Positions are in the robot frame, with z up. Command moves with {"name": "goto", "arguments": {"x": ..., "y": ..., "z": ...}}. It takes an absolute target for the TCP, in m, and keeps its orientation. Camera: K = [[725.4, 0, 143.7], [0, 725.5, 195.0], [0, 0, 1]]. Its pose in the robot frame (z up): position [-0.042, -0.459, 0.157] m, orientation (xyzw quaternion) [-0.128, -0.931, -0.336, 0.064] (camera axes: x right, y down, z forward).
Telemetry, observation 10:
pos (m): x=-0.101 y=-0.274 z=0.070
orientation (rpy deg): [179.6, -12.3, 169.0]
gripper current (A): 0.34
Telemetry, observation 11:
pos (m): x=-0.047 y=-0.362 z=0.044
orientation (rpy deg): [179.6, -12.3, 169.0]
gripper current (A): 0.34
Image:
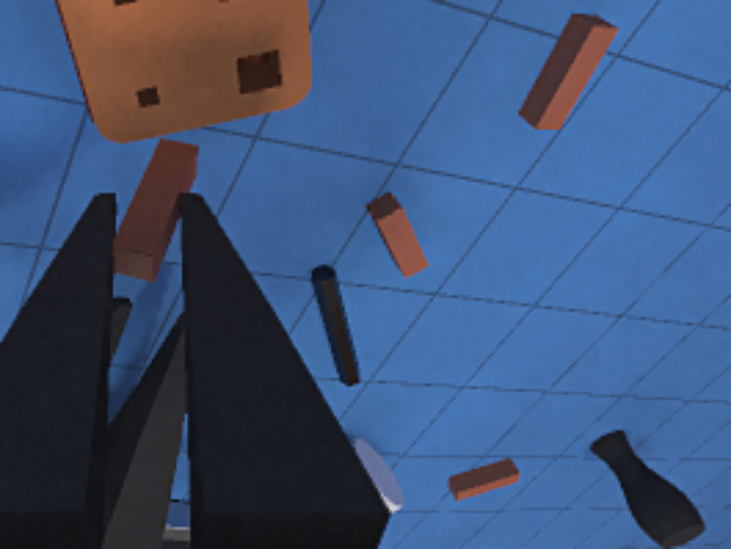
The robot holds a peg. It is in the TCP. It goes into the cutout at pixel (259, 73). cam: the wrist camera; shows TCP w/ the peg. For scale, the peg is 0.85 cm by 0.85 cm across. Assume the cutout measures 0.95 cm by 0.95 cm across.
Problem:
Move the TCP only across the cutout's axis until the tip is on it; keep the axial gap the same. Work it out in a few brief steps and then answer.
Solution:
Now at x=-0.047 y=-0.362 z=0.044
Move by x=-0.021 y=-0.008 z=0.003
x: -0.047 - 0.021 = -0.068
y: -0.362 - 0.008 = -0.370
z: 0.044 + 0.003 = 0.047
Answer: {"name": "goto", "arguments": {"x": -0.068, "y": -0.370, "z": 0.047}}

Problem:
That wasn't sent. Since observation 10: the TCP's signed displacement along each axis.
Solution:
x=0.054 y=-0.088 z=-0.026

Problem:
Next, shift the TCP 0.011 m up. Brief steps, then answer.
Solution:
Now at x=-0.047 y=-0.362 z=0.044
Move by x=0.000 y=0.000 z=0.011
x: -0.047 + 0.000 = -0.047
y: -0.362 + 0.000 = -0.362
z: 0.044 + 0.011 = 0.055
Answer: {"name": "goto", "arguments": {"x": -0.047, "y": -0.362, "z": 0.055}}
